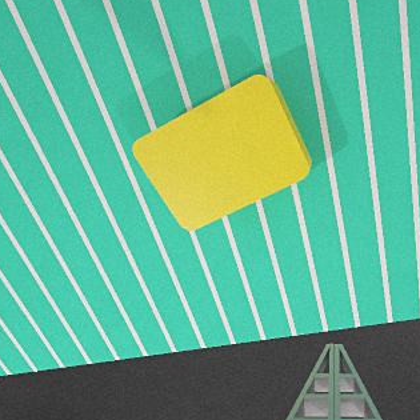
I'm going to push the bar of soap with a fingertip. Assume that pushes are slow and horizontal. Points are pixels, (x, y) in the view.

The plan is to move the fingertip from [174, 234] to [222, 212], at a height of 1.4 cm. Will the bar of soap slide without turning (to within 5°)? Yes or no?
No

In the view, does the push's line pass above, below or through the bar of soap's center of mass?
Below it

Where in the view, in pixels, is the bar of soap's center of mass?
[228, 157]

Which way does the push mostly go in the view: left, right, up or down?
right
